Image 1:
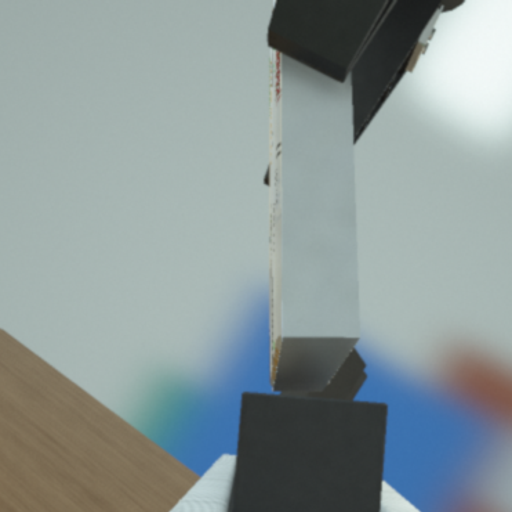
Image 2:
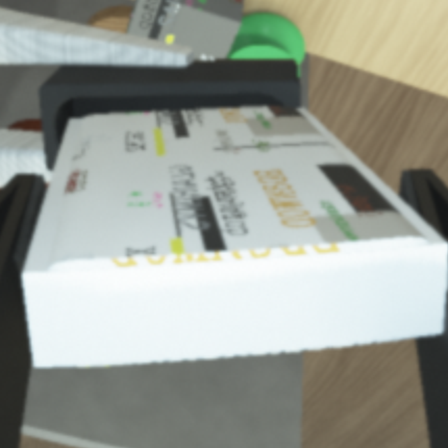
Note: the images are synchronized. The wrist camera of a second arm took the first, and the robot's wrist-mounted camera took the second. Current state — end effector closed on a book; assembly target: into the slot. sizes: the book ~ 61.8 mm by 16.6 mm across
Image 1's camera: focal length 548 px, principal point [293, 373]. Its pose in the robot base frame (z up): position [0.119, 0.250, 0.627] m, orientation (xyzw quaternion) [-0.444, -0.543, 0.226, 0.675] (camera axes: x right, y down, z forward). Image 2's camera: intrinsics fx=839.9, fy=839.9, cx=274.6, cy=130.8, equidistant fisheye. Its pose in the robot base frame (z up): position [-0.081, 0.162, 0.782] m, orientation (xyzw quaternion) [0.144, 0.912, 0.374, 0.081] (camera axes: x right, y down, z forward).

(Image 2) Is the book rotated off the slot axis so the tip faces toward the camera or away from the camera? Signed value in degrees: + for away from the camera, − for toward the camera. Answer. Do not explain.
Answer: +7
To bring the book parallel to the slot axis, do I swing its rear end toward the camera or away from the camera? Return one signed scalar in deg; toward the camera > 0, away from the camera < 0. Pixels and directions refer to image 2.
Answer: -7
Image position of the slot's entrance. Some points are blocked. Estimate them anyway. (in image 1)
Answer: [300, 396]
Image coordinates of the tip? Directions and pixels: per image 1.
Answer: [306, 370]
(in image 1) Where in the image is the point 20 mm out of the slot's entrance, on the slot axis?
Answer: [307, 310]
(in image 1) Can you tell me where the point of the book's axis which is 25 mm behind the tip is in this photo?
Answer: [305, 273]
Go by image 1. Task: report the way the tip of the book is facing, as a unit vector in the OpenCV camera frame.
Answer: [0.01, 0.98, -0.20]
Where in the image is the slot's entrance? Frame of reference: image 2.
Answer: [168, 128]
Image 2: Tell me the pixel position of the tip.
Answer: [190, 140]
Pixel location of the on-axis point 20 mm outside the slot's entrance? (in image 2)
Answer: [159, 152]
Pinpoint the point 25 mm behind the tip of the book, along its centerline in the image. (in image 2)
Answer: [199, 165]
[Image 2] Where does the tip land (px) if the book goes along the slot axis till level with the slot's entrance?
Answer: [193, 133]
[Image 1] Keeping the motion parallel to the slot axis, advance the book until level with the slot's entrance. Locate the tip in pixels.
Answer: [304, 396]
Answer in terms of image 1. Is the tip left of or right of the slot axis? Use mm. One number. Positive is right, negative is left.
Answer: +1.0
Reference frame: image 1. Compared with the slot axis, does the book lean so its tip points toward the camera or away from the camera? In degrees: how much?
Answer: 9 degrees toward
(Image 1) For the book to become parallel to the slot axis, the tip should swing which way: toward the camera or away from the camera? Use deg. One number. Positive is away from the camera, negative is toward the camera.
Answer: +9
